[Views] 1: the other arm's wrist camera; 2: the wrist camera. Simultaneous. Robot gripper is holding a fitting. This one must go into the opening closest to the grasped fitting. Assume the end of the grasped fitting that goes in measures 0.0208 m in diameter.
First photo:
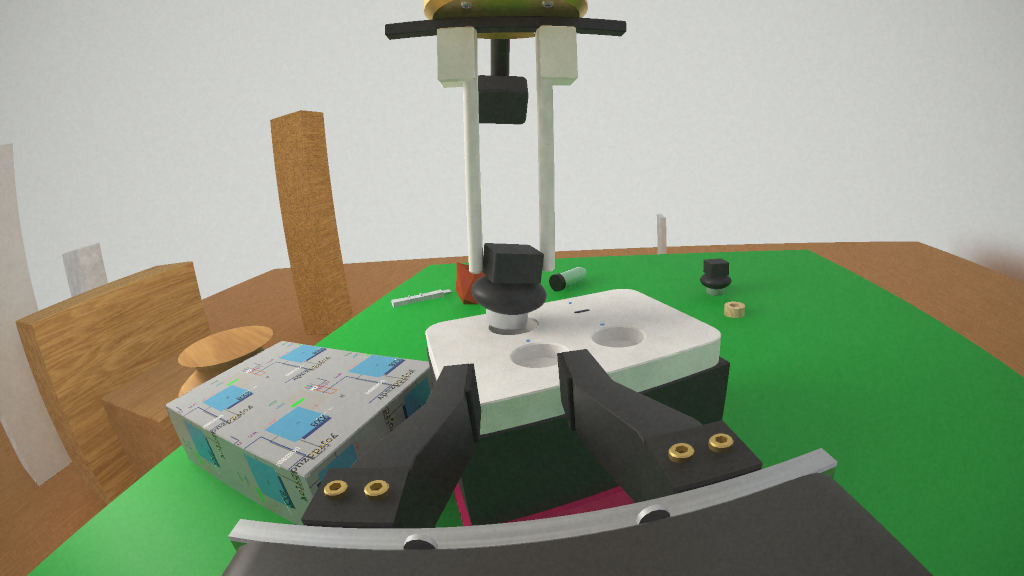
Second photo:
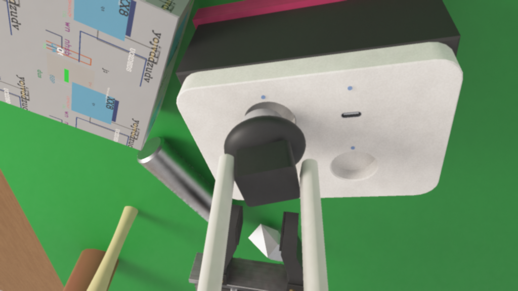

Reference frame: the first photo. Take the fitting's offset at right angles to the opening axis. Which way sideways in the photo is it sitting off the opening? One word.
left
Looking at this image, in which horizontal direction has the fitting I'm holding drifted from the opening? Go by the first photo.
To the left.
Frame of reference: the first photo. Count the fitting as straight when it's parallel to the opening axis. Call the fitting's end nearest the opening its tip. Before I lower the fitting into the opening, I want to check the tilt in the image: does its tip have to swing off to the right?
Yes
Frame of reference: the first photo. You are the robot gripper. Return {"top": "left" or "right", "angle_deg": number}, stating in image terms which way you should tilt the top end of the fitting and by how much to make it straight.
{"top": "left", "angle_deg": 10.8}
